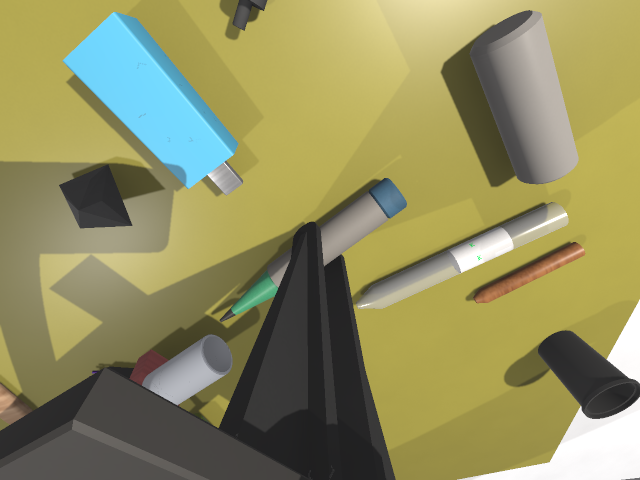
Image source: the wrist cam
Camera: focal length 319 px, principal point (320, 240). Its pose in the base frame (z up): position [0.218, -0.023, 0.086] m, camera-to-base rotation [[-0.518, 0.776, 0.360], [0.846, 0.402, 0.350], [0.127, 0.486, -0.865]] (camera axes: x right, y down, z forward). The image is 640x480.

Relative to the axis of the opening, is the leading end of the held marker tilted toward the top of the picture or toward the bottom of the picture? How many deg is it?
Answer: 2° down
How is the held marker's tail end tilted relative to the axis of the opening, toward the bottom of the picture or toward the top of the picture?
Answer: up
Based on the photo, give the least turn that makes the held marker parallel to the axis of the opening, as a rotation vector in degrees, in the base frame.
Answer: [1, 2, -1]
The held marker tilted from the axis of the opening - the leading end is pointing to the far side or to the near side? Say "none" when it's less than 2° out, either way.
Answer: none
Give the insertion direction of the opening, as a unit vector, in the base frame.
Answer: [0.92, -0.39, 0.00]
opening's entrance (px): (217, 353)
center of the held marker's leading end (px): (220, 320)
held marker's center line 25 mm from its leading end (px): (260, 291)
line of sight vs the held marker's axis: 58°
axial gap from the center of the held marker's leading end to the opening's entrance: 11.0 mm
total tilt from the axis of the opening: 2°
